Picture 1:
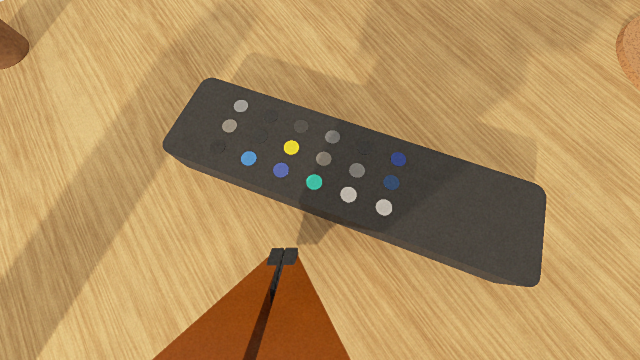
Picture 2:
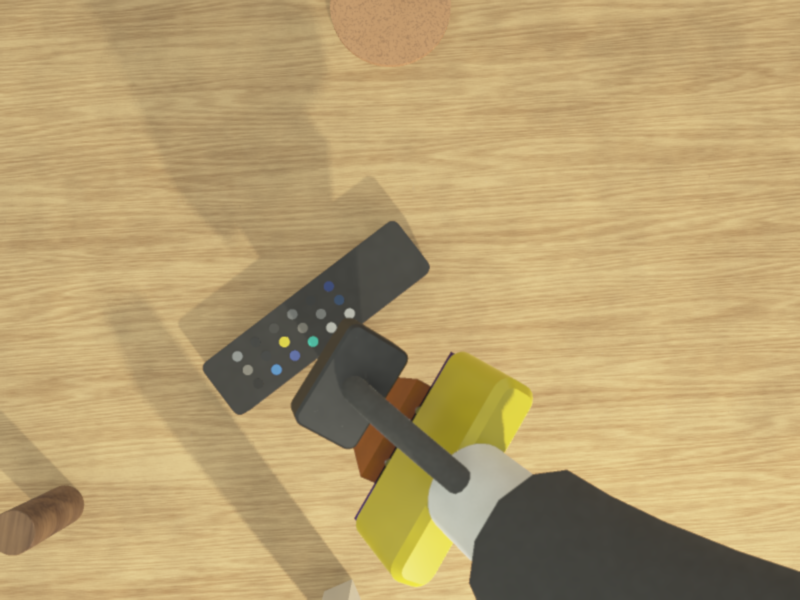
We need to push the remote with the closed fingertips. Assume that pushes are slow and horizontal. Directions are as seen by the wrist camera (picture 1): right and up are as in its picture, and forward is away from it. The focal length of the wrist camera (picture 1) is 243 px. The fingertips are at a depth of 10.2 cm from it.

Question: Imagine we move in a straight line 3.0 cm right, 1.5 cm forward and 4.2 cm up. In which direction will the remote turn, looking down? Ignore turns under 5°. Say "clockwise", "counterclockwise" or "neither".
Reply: neither

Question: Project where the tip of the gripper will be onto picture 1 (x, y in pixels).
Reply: (352, 165)

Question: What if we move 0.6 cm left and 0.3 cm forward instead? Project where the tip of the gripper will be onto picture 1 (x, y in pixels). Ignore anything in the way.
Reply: (272, 261)
